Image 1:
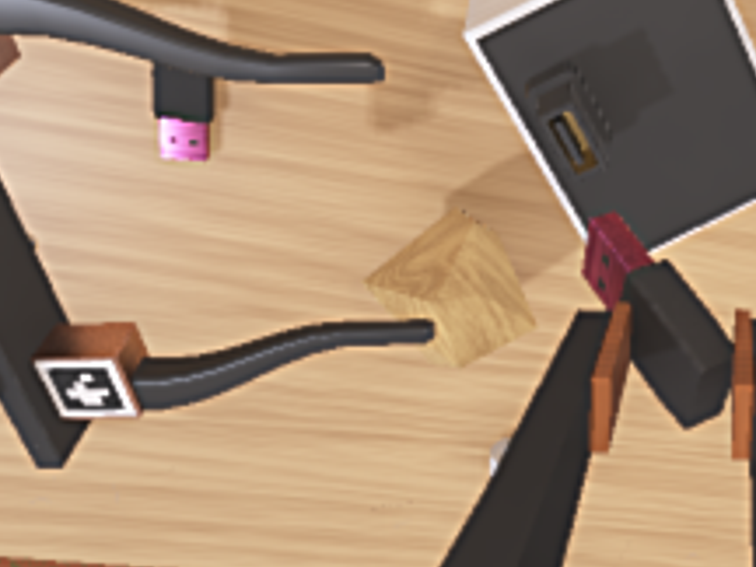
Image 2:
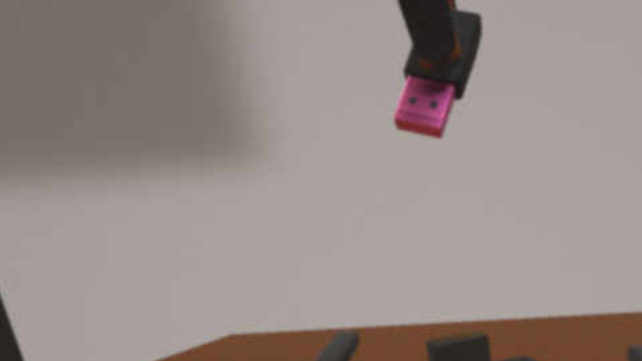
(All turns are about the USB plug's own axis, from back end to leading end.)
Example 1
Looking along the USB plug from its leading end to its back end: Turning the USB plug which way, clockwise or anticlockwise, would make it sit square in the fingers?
clockwise
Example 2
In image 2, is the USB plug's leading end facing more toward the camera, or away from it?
toward
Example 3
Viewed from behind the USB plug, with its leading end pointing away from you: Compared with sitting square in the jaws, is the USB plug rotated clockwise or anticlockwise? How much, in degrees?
12° clockwise
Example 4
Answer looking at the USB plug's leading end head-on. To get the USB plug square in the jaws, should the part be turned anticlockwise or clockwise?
clockwise
